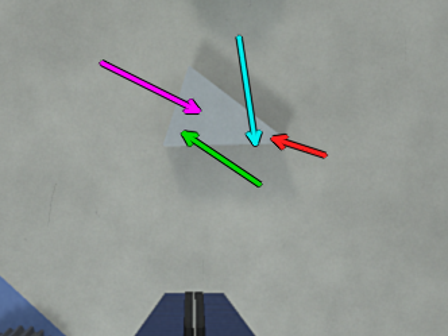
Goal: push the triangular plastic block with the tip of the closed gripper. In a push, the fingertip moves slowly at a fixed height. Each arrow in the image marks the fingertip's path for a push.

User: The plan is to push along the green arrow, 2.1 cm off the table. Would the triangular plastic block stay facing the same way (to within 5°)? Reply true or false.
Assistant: false
